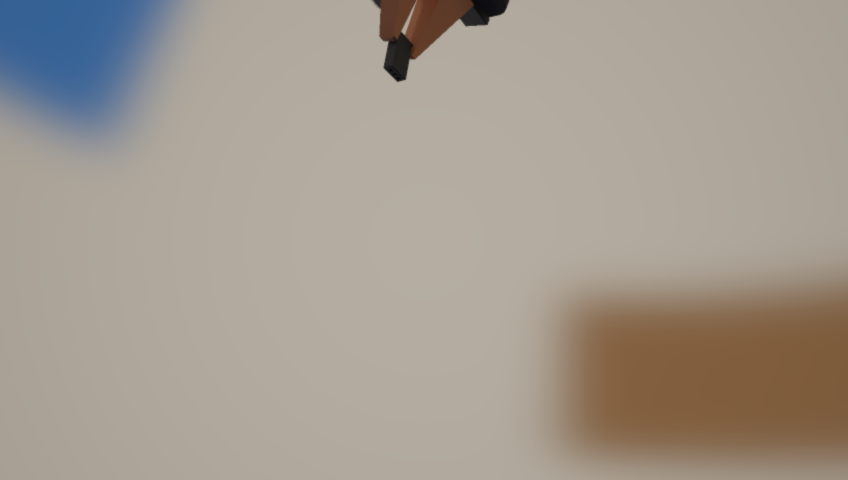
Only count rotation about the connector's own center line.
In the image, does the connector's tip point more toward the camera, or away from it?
toward
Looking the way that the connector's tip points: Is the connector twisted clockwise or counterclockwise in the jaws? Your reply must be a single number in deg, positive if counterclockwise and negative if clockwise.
0
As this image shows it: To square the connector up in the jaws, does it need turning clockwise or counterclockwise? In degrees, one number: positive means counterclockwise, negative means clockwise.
0
